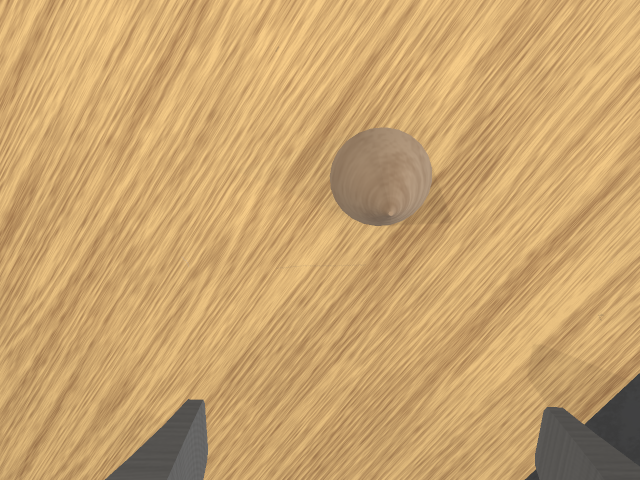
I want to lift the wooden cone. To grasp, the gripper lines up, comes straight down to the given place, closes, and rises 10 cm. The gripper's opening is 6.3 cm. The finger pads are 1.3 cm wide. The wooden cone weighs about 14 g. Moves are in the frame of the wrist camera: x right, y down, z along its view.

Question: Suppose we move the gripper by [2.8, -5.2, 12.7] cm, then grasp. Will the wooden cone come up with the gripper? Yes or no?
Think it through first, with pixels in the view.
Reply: Open fingertips: [336, 199] and [492, 202]
Their height above the table: 2.1 cm
Way in: clear.
The fingers overlap it by 2.4 cm from their tips.
Width at the pads: 2.4 cm
Once gripped, the pads press on it about 25° from head-on.
Weight: about 14 g
Center of mass: [383, 186], 0.3 cm horizontally from the middle of where it's gripped
The pads can hold that.
Answer: Yes
